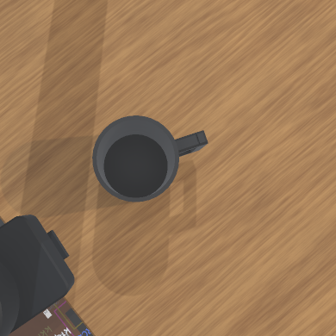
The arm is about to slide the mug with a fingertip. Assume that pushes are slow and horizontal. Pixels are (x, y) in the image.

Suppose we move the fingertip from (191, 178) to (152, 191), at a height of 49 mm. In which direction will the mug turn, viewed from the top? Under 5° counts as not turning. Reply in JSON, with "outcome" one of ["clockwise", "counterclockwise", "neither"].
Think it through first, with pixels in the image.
In the image, it goes mostly left.
The center of mass is at (142, 161).
The push's line passes below the center of mass.
Pushing left, below the center of mass, turns it clockwise.
Answer: {"outcome": "clockwise"}
